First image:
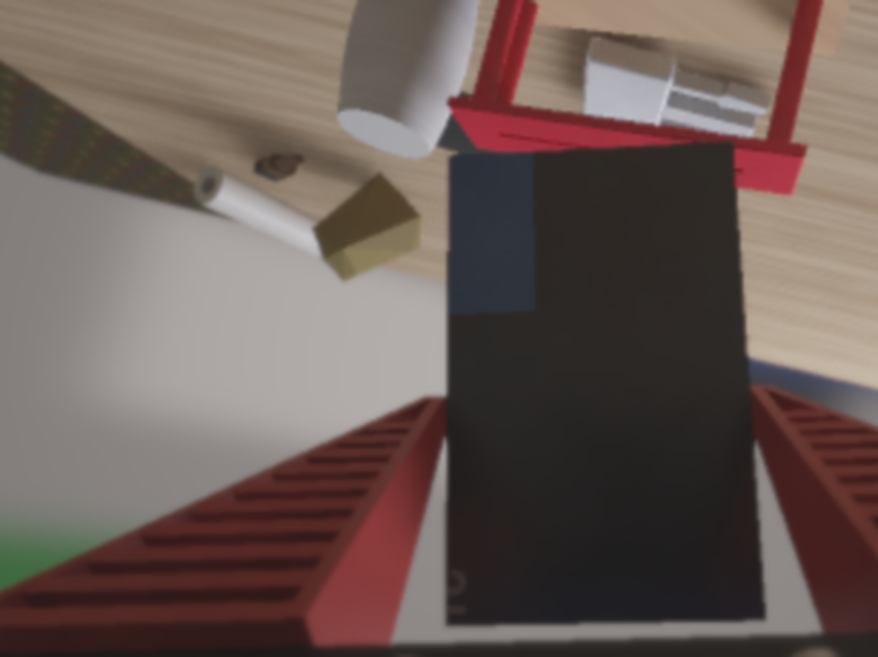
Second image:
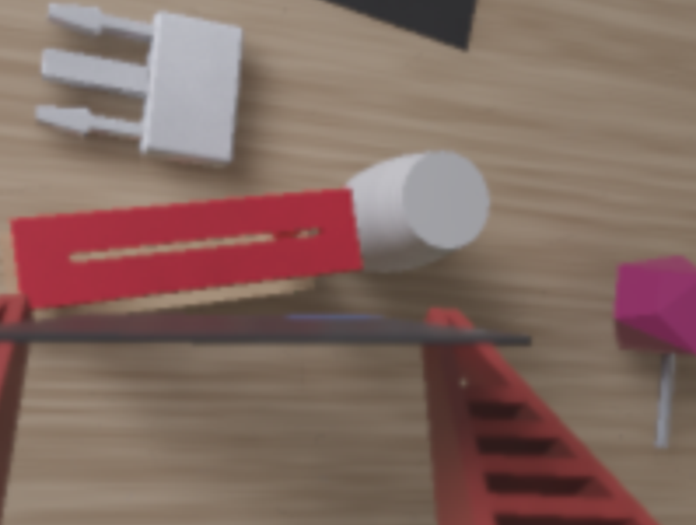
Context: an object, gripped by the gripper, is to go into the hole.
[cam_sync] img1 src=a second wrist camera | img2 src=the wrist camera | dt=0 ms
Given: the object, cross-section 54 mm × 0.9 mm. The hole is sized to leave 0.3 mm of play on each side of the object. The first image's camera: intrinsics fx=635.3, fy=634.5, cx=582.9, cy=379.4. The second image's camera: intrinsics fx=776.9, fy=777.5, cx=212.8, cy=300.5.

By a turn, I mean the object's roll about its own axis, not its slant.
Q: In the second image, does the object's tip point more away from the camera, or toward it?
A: away
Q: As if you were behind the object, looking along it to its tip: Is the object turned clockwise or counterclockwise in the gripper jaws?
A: counterclockwise
